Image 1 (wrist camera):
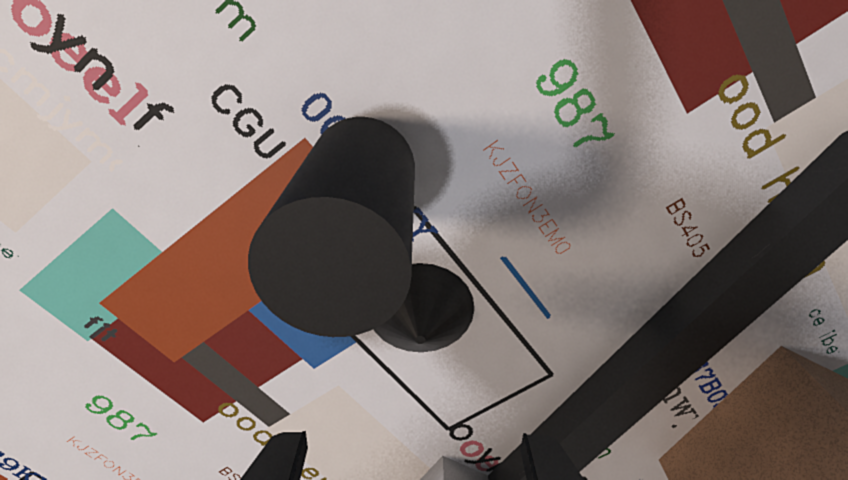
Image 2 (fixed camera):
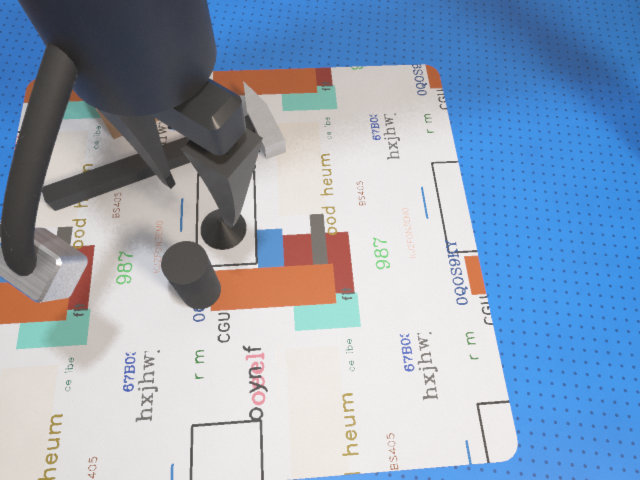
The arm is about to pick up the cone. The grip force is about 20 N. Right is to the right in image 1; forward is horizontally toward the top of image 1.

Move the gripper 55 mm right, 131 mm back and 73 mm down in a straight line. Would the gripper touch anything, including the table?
Yes
